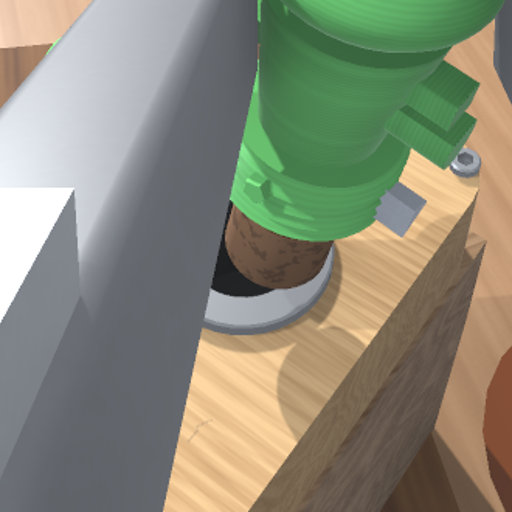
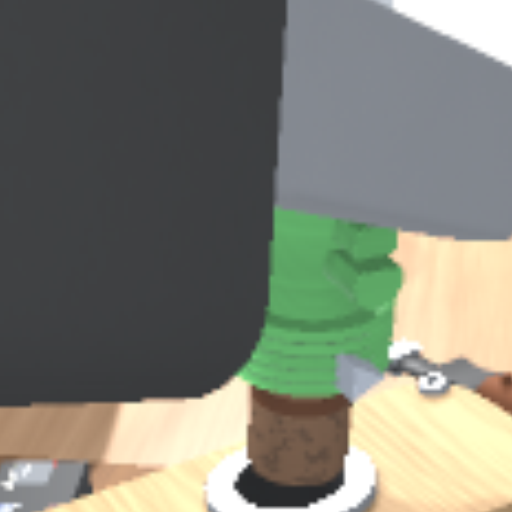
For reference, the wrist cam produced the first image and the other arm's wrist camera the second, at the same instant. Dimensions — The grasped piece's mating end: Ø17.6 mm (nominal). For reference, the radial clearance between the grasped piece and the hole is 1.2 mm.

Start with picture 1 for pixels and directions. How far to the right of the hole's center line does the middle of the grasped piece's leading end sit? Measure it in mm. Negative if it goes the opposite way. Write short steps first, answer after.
Tip at (275, 245), hole at (245, 245)
Gap along the axis ≈ 8.9 mm
Pushed straight in, it lands at (274, 275)
Its miss has a component of 30.1 px to the right
Scale that way ≈ 5.68 px/mm
Offset = 30.1 / 5.68 = 5.3 mm
Answer: +5.3
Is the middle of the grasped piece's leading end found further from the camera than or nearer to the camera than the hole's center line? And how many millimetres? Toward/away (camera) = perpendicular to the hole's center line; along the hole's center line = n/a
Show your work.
Picture 1: tip at (275, 245), hole at (245, 245)
Picture 2: tip at (296, 458), hole at (289, 479)
Let g be the gap along the axis, d the offset away from picture 1's camera, and s the offset to the right in picture 1
s ≈ 5.3 mm
In picture 1 it looks 0.1 mm out along the axis: 0.57 g + 0.82 d - 0.02 s = 0.1
In picture 2 it looks 3.6 mm out along the axis: 0.86 g + 0.45 d - 0.25 s = 3.6
Solving: g = 8.8 mm, d = -5.9 mm
Answer: nearer, 5.9 mm
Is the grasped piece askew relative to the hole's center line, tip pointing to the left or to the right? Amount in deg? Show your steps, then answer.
Tip at (275, 245)
50 mm back along its center line: (348, 37)
If it were straight, that would be at (285, 29)
The difference has a component of 62.7 px to the right
At about 7.2 px/mm, that's 62.7 / 7.2 = 8.7 mm
Its rear end leans asin(8.7 / 50) = 10° that way, so its tip points to the left
Answer: left, 10°
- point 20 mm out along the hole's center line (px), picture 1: (246, 174)
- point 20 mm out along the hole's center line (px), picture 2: (278, 384)
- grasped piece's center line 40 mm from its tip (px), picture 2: (310, 255)
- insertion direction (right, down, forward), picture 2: [0.13, 0.84, 0.53]
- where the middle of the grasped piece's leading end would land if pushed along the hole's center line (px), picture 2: (301, 500)
